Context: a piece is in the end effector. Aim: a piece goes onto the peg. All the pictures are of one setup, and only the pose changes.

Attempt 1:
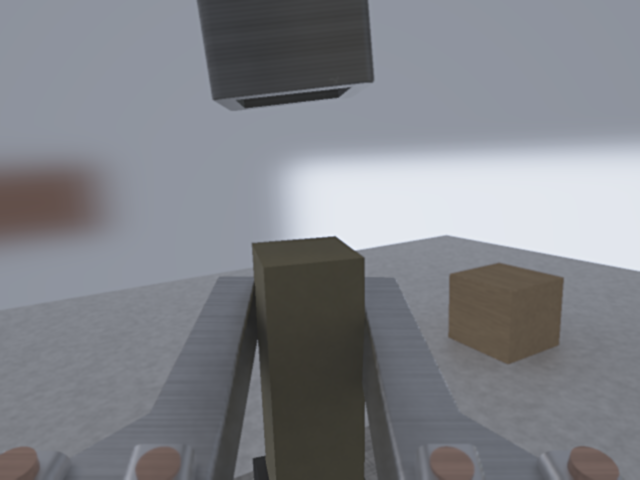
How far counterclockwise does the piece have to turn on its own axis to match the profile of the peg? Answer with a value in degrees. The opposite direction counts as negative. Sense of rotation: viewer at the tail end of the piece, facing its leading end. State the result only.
10
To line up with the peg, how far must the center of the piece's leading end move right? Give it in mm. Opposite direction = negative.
1.0
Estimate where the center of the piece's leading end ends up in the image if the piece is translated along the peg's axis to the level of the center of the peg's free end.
(298, 243)

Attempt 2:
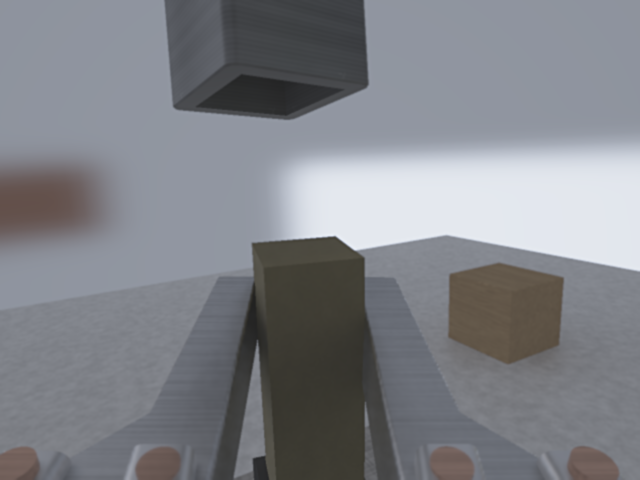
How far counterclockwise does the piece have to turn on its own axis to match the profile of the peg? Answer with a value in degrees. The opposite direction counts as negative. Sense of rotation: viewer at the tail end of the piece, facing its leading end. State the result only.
-21
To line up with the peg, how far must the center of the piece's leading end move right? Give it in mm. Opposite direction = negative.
5.2
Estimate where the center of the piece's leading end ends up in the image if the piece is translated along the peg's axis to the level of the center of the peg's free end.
(275, 249)

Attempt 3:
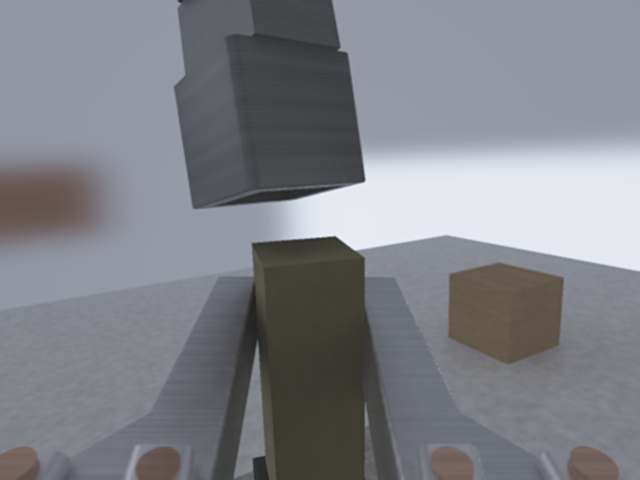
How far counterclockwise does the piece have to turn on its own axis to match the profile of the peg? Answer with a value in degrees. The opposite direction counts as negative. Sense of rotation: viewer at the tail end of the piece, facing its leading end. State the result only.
-25
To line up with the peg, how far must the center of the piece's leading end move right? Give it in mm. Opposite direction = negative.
4.5
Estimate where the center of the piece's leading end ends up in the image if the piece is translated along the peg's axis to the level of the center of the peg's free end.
(279, 242)

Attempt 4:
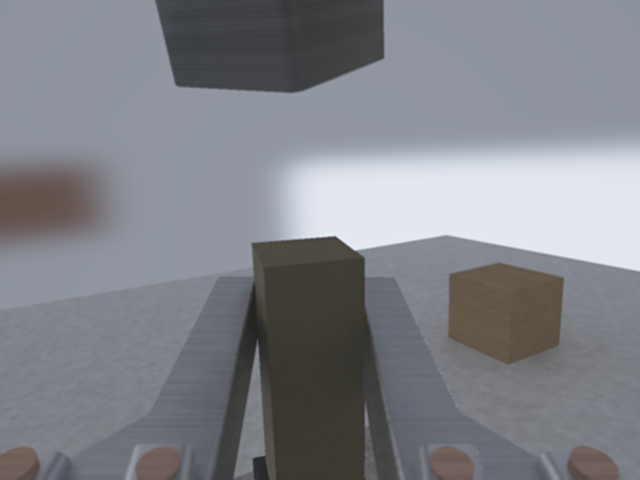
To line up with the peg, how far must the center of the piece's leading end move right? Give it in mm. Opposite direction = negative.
2.5
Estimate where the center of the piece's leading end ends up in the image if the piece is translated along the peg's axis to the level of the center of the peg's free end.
(290, 252)

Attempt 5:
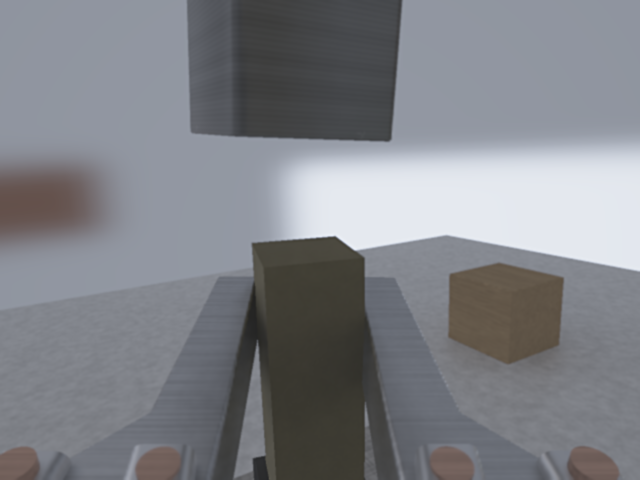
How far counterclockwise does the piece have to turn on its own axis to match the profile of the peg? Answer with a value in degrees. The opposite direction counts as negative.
-14
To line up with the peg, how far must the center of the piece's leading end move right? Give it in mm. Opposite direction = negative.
2.5
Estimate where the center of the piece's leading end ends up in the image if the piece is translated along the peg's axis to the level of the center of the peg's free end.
(290, 257)
